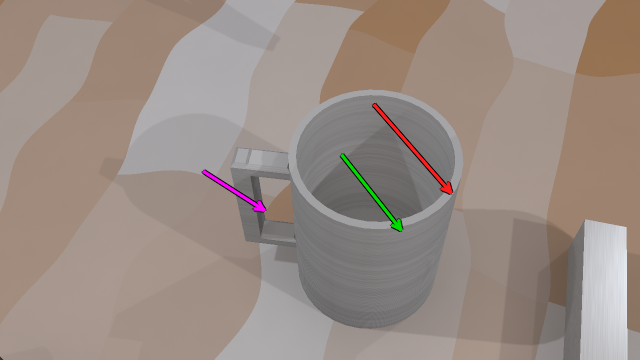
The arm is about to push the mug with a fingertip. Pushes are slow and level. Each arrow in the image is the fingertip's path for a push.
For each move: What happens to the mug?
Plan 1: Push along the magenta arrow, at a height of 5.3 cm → It slides, and turns counterclockwise by about 10° (seen from above).
